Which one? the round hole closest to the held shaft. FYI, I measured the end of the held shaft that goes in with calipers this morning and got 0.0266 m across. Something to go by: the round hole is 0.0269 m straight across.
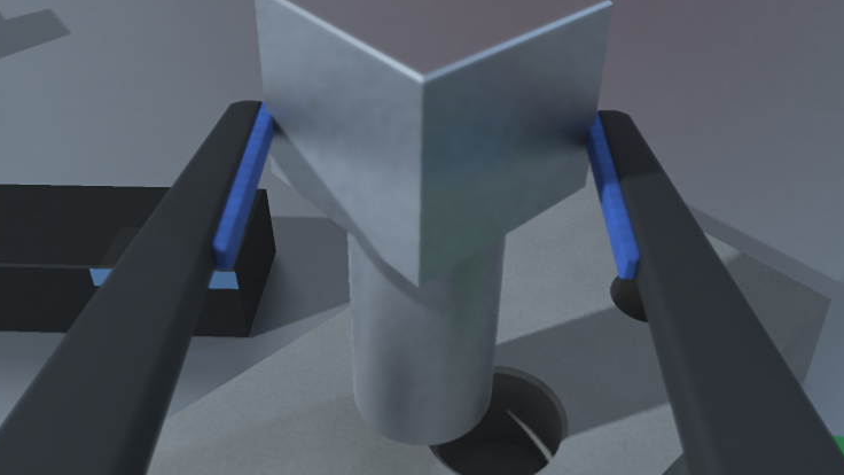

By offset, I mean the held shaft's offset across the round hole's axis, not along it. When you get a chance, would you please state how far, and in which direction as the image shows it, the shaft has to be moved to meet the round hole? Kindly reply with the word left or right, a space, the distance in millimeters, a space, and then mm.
right 14.3 mm
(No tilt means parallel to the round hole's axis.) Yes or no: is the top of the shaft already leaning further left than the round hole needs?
no
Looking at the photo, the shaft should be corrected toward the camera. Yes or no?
No
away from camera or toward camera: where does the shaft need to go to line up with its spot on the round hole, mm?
away from camera, 0.7 mm
